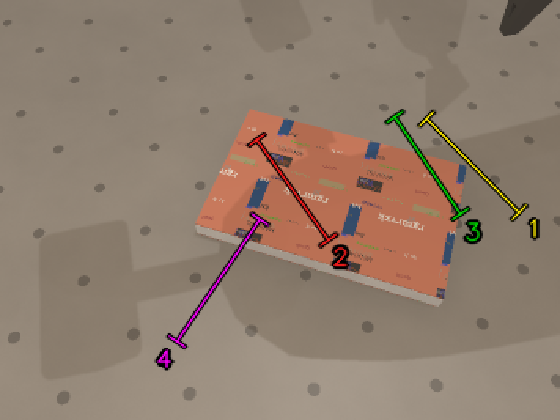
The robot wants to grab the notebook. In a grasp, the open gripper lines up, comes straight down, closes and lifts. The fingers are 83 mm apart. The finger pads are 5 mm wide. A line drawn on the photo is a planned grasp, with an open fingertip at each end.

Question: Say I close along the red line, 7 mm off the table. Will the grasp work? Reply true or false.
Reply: false
